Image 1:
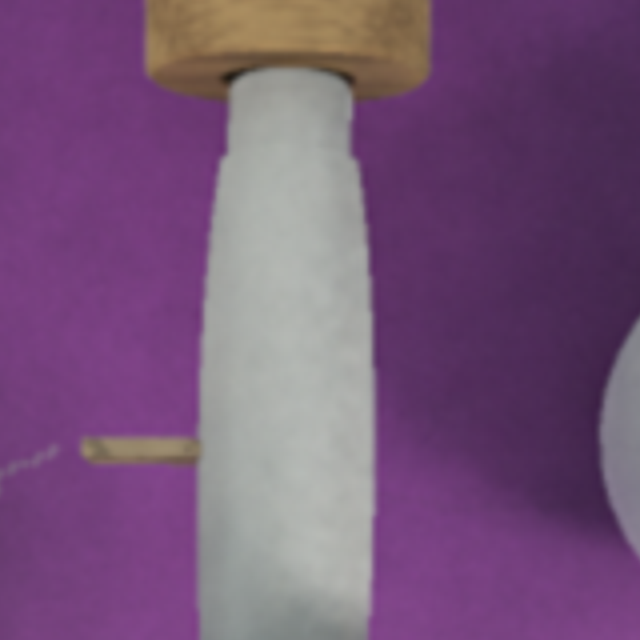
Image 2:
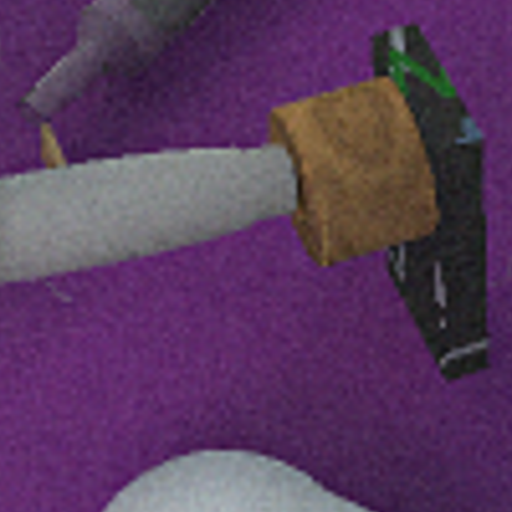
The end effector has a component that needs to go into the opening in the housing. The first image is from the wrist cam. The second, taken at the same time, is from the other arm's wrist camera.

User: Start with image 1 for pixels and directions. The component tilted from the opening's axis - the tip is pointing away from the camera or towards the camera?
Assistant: Away
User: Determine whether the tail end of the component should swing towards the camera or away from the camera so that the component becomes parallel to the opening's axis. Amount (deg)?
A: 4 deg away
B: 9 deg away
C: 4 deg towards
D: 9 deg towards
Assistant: B
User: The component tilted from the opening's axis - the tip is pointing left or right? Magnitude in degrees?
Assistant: Right, 1 deg
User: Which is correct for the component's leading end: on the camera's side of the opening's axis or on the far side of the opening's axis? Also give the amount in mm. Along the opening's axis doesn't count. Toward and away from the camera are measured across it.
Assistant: Camera's side, 2 mm
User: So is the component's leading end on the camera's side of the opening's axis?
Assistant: Yes
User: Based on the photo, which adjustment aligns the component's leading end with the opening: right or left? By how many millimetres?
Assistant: 0 mm
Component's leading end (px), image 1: [290, 88]
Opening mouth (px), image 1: [287, 80]
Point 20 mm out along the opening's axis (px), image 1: [288, 386]
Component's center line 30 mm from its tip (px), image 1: [284, 553]
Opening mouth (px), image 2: [295, 189]
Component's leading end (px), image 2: [286, 178]
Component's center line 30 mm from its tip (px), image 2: [19, 227]
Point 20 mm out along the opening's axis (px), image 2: [123, 241]
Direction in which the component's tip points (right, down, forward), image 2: [0.91, -0.21, 0.37]
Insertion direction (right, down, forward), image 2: [0.91, -0.31, 0.26]
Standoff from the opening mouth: 1 mm
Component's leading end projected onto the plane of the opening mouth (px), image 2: [294, 176]
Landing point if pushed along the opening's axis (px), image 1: [290, 72]
